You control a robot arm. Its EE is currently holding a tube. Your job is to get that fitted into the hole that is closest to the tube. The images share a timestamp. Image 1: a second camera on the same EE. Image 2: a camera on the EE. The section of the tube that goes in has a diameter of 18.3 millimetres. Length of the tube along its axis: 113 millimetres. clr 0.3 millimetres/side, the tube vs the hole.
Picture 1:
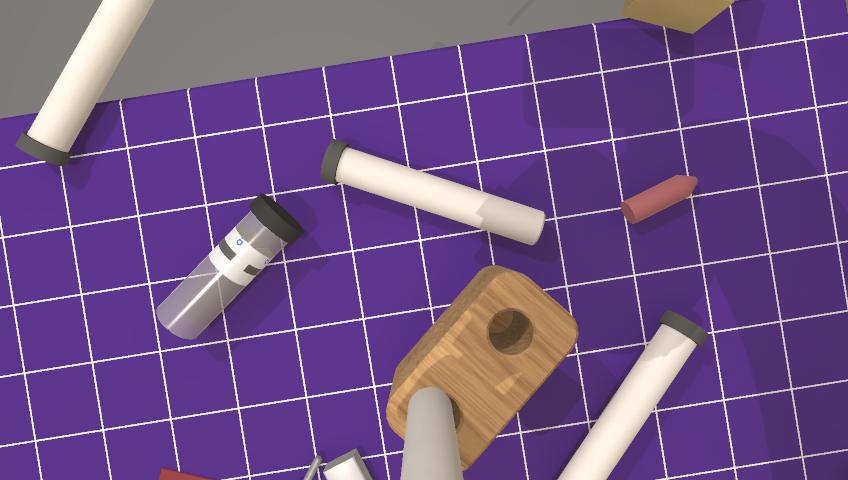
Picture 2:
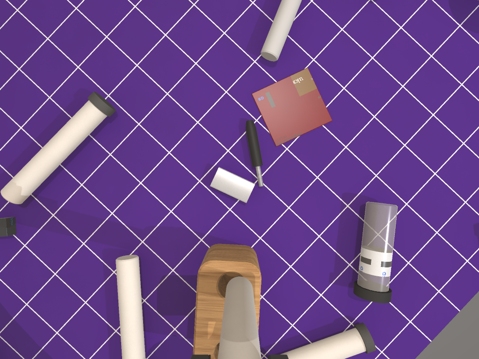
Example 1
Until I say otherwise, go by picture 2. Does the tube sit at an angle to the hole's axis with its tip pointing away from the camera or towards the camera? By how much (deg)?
0°
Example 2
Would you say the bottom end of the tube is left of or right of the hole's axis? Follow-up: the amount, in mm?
right, 6 mm
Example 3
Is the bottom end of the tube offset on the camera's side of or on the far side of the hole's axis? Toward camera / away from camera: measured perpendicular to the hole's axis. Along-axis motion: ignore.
far side
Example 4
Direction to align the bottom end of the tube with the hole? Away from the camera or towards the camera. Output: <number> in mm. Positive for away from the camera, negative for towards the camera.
-1
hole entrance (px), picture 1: [438, 417]
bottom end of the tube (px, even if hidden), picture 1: [429, 408]
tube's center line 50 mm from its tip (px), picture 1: [431, 462]
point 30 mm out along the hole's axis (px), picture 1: [440, 447]
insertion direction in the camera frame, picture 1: [0.00, 0.00, 1.00]
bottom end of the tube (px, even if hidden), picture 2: [239, 289]
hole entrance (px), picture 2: [231, 286]
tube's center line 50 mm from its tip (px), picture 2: [239, 324]
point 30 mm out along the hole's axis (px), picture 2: [230, 304]
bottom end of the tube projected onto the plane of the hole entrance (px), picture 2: [239, 288]
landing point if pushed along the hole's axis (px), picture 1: [429, 407]
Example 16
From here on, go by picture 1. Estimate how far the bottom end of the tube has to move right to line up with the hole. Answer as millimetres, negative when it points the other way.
3
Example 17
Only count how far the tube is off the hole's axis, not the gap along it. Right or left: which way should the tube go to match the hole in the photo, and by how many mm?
Right, 3 mm
